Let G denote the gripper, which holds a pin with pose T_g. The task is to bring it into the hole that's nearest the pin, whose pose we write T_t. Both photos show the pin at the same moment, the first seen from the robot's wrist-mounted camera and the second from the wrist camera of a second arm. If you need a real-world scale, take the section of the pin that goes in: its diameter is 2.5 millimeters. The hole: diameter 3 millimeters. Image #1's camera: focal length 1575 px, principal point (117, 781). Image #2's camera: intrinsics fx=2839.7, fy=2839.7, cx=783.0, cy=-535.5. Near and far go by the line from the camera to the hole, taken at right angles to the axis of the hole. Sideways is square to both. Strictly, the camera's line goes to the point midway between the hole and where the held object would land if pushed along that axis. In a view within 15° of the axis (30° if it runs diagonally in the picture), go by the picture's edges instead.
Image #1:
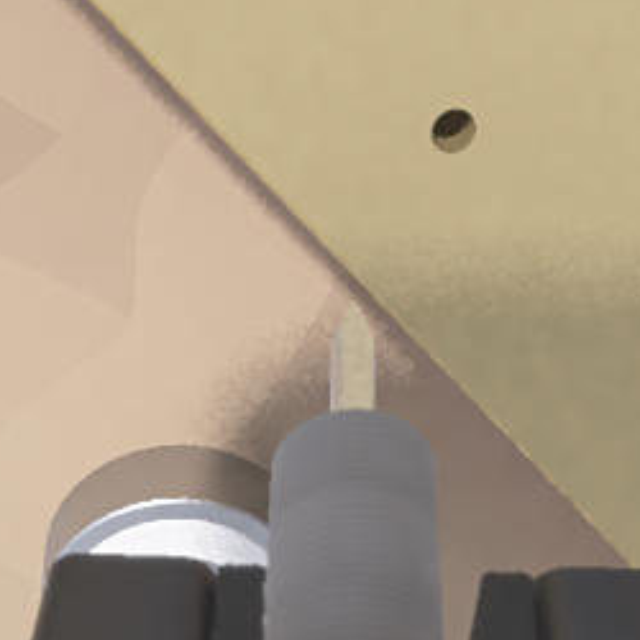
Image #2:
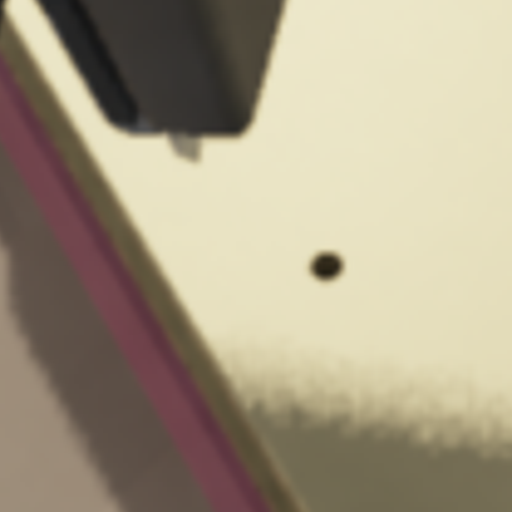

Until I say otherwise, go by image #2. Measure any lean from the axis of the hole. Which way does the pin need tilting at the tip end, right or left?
Left
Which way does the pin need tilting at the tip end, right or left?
Left
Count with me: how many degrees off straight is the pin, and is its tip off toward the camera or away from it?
8 degrees, away from the camera.
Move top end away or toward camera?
away
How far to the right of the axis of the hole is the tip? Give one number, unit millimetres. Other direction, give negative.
-9
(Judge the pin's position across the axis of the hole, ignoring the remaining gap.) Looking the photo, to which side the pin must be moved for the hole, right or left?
Right
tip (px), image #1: (352, 303)
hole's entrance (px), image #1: (453, 131)
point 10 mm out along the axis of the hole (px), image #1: (475, 191)
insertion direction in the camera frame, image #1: [0.02, -0.68, 0.73]
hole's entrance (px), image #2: (326, 266)
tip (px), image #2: (197, 163)
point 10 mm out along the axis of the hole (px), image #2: (319, 198)
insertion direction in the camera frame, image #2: [-0.06, 0.72, 0.69]
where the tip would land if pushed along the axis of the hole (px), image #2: (217, 287)
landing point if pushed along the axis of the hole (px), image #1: (330, 184)
